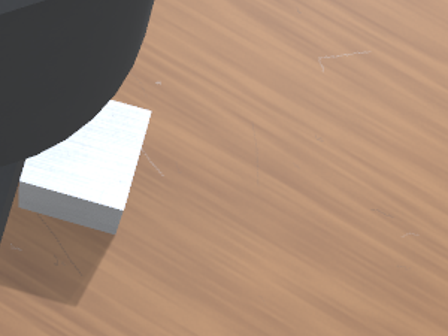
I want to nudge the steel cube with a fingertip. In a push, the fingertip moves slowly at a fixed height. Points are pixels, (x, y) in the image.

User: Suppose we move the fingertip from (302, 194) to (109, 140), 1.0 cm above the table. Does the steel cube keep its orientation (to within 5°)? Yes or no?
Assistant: No
